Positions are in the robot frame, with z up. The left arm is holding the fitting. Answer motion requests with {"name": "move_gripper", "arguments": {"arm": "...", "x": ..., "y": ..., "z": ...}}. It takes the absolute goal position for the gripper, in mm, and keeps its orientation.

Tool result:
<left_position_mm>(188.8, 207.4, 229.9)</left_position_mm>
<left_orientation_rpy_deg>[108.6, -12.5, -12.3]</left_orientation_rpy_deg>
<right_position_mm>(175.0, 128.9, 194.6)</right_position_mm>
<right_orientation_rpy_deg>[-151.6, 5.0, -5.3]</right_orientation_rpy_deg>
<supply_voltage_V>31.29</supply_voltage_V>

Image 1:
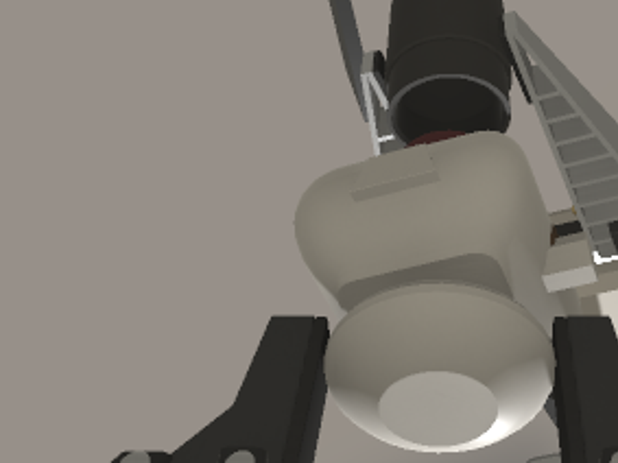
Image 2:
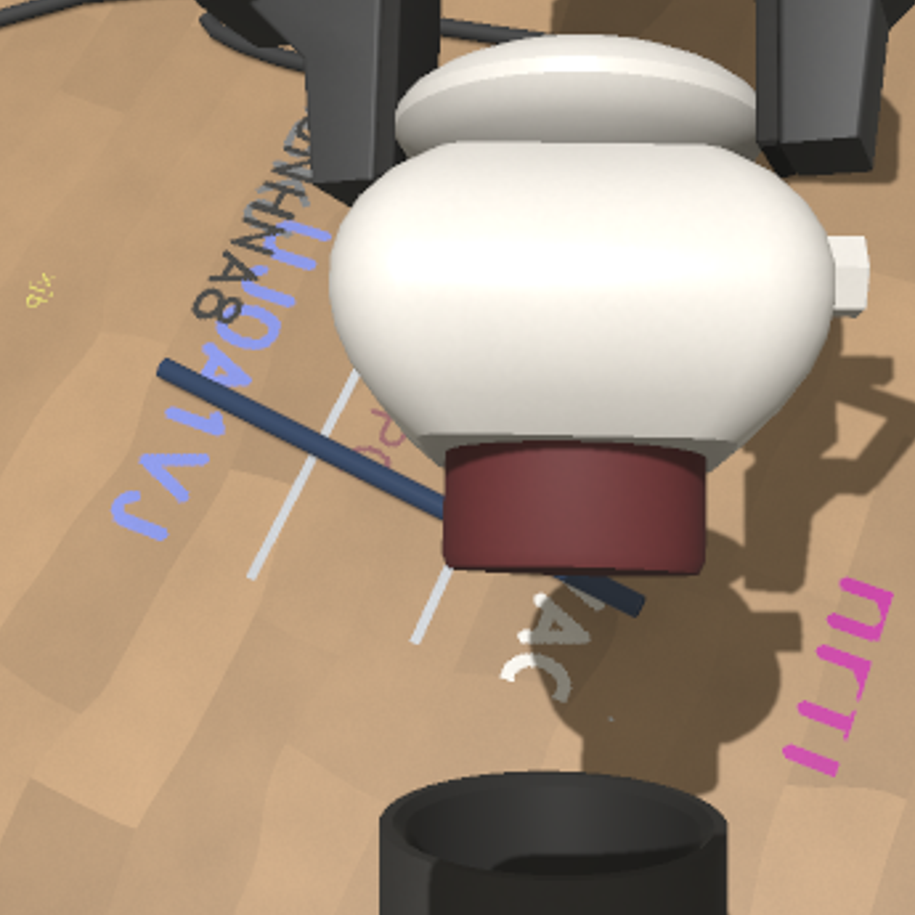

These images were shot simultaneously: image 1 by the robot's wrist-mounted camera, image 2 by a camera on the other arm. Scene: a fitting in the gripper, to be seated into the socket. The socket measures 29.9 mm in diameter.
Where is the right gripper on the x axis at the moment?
175.0
